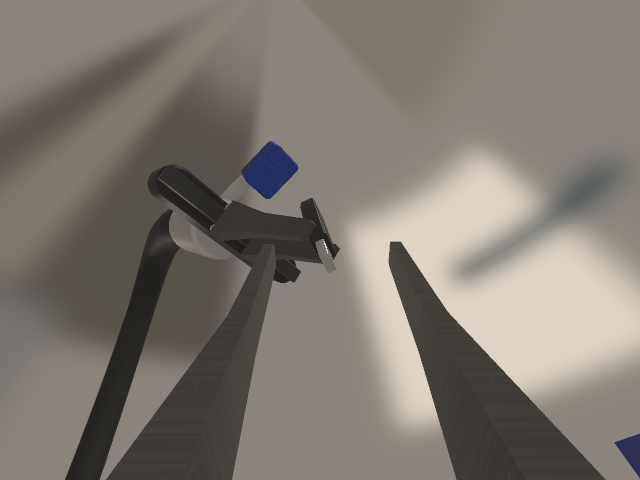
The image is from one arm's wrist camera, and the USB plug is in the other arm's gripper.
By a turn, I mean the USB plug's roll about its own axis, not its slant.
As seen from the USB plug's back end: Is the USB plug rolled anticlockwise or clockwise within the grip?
anticlockwise
